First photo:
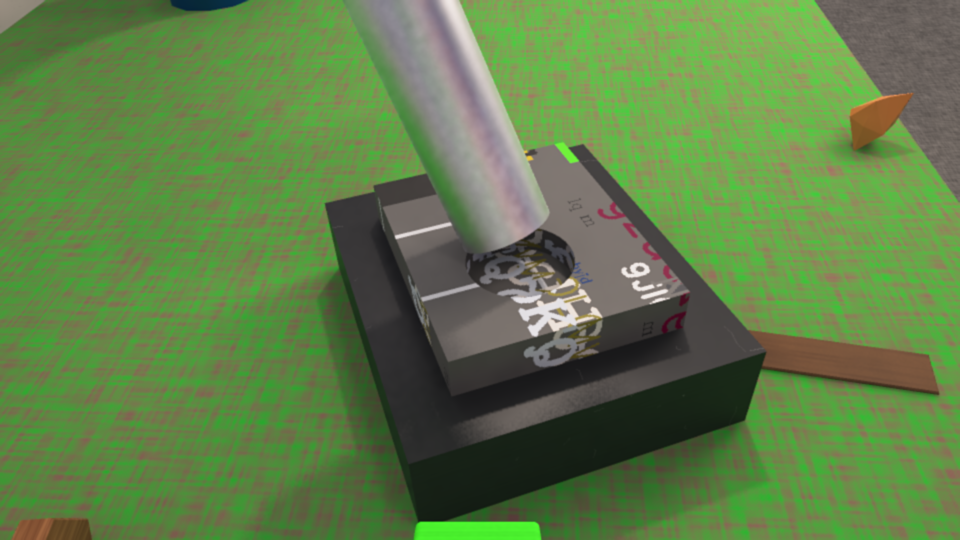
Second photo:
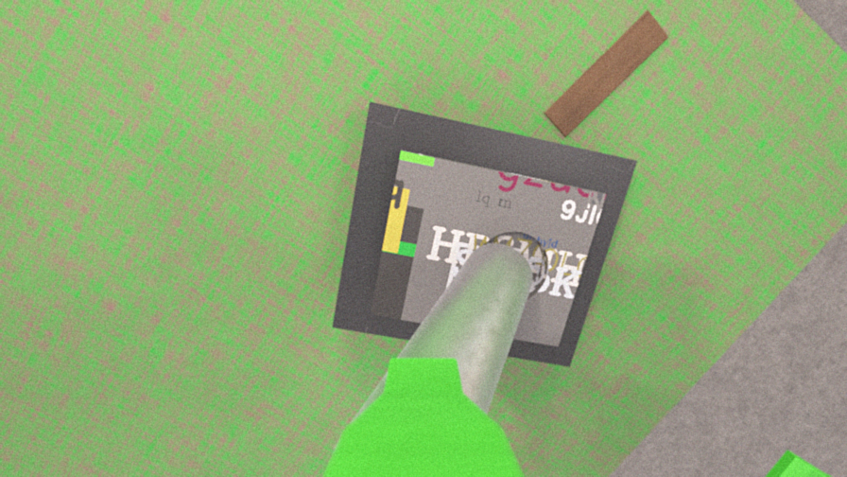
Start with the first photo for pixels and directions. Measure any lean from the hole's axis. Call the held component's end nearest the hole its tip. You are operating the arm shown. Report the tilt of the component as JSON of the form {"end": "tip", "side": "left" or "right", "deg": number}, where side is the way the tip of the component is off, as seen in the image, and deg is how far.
{"end": "tip", "side": "right", "deg": 22.1}
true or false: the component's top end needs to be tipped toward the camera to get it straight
true
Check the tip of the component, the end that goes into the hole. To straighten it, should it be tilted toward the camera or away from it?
Away from it
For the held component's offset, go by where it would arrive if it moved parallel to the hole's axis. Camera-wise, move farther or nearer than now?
Nearer
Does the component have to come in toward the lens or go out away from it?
in
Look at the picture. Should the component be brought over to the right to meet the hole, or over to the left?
right
